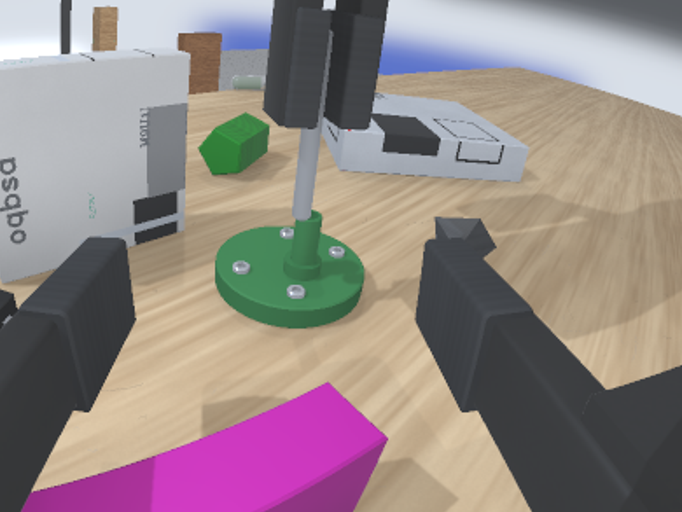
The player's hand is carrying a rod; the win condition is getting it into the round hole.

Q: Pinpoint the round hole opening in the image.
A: (309, 214)
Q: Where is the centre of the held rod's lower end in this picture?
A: (300, 218)
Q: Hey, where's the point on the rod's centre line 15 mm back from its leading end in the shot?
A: (306, 171)
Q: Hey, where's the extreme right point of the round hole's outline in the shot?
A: (318, 215)
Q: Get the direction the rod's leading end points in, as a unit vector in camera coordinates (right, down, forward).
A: [-0.09, 0.93, 0.34]
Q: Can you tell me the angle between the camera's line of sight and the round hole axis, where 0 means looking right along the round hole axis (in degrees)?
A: 63
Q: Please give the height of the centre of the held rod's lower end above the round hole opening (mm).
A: 2.8
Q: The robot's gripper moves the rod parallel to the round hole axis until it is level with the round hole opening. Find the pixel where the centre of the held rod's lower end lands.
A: (299, 226)
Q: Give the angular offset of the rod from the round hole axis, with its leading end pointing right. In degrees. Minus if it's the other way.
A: 1
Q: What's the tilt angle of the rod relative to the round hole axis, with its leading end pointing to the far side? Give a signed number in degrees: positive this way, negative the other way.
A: 0
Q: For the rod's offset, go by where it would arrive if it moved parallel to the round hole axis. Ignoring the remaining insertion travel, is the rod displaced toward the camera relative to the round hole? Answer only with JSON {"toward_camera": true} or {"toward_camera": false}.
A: {"toward_camera": true}
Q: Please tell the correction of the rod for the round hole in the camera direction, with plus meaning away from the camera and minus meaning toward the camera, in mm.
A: +8.6 mm
